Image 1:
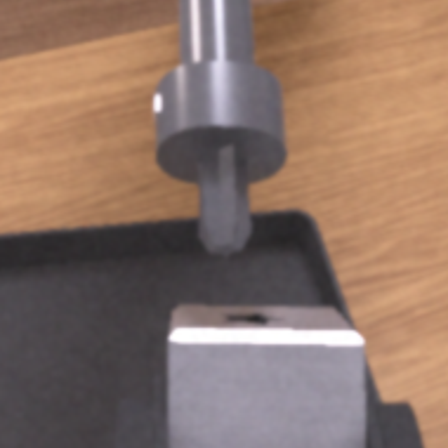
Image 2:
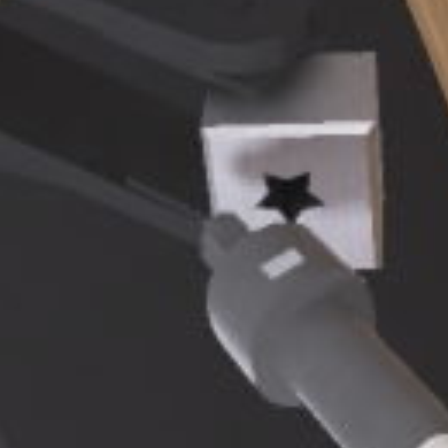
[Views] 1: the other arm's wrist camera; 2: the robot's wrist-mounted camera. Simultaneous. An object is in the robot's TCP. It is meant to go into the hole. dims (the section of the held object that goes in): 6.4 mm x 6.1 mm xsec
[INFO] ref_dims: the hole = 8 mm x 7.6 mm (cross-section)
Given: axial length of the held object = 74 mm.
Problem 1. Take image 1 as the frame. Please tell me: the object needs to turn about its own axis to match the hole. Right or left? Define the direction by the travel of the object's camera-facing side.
left
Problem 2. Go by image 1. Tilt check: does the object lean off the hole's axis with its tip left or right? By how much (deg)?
right, 2.3°
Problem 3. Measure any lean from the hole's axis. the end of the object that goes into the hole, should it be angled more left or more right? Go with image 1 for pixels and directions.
left
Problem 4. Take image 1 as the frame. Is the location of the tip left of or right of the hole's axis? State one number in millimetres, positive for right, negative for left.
-3.2
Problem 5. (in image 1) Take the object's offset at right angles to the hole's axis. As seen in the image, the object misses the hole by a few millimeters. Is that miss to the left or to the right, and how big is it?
To the left, 3.2 mm
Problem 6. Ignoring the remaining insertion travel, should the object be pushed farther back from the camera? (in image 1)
Yes.
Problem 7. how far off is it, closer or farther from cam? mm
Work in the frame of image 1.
closer, 8.0 mm
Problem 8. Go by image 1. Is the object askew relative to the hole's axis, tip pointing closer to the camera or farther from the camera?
closer
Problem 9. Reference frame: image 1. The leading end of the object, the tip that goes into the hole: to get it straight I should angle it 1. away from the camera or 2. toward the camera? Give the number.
1
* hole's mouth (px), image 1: [250, 318]
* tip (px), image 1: [224, 249]
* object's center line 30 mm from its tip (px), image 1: [217, 53]
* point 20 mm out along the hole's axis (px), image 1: [250, 160]
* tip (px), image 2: [214, 226]
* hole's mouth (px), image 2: [288, 197]
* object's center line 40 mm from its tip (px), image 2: [404, 439]
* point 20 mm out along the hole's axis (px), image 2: [278, 310]
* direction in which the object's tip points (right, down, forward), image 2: [-0.54, -0.42, 0.73]
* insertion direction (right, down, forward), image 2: [0.01, -0.54, 0.84]
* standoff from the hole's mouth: 9.5 mm
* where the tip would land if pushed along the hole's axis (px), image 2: [221, 175]
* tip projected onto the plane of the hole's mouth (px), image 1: [224, 329]
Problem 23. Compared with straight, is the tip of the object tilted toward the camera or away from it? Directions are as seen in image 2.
The tip is tilted 7.8° away from the camera.
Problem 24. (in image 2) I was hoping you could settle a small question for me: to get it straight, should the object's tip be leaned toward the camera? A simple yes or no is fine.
Yes
